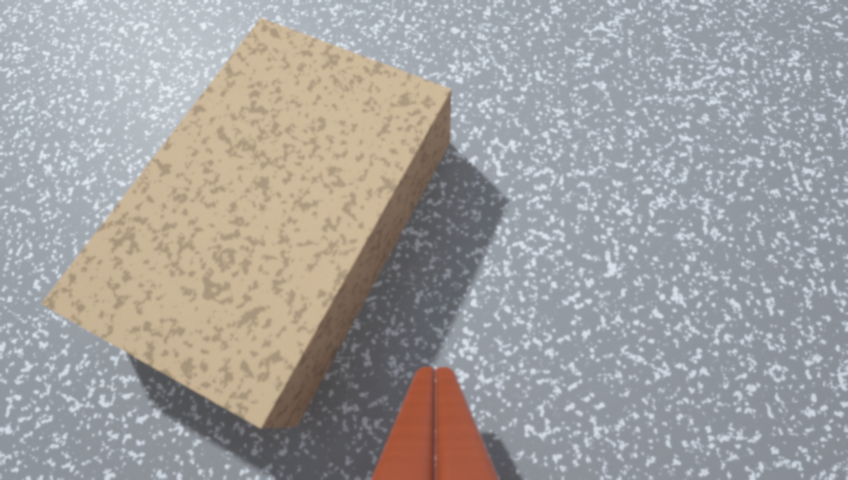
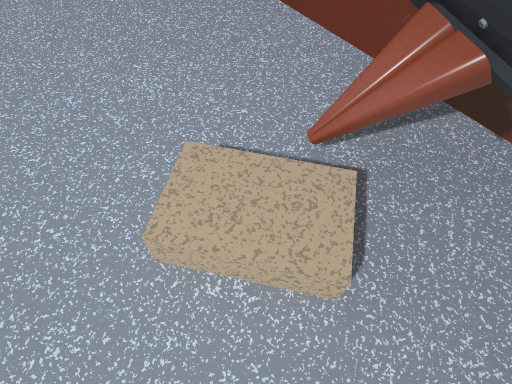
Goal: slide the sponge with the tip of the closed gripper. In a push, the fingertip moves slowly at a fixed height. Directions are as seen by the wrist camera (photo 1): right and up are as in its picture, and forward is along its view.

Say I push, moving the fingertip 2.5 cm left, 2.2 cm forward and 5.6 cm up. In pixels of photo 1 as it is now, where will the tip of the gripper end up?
(354, 173)

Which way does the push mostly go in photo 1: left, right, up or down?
up

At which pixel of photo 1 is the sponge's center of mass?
(277, 210)

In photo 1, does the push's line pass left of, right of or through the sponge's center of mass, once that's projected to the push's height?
Right of it

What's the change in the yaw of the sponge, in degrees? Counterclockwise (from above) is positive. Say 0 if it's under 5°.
15
